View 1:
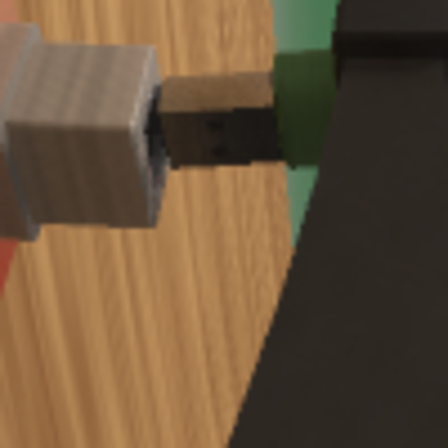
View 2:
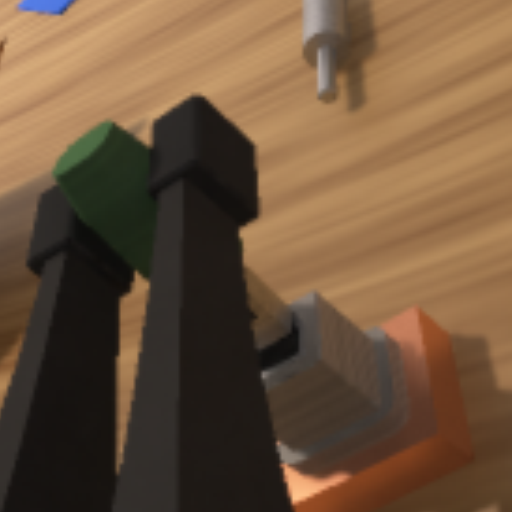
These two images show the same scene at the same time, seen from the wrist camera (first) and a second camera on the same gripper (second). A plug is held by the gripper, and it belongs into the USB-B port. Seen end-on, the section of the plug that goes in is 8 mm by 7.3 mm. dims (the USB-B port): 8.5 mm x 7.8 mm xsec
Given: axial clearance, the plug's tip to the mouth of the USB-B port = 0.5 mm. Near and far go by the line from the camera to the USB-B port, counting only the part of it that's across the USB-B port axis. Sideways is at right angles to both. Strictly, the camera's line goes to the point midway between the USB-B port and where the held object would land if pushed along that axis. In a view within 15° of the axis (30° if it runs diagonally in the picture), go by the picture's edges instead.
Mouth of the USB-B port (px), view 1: (155, 137)
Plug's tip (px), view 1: (164, 119)
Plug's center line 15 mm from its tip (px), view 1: (307, 109)
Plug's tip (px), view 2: (269, 330)
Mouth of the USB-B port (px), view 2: (272, 347)
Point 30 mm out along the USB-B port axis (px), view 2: (114, 213)
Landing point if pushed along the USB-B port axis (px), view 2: (272, 332)
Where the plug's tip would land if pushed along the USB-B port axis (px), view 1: (159, 119)

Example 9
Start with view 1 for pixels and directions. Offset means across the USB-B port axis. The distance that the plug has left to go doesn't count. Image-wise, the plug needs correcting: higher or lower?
Lower

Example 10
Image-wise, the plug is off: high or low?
High

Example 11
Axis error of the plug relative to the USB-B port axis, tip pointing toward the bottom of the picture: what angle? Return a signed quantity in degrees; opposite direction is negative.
+4

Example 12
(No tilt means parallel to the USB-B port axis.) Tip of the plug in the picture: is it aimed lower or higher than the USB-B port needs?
lower

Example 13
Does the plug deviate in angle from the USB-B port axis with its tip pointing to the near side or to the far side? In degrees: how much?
Near side, 4 degrees

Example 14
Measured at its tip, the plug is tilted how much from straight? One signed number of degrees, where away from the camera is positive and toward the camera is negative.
-4°

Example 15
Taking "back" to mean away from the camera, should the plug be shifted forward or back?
forward

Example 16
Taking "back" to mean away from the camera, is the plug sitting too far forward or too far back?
too far back

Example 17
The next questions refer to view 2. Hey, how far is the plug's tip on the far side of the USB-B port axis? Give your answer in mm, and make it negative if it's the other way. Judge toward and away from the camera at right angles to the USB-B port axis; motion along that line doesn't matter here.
+2.5

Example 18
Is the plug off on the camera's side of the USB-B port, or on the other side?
the other side
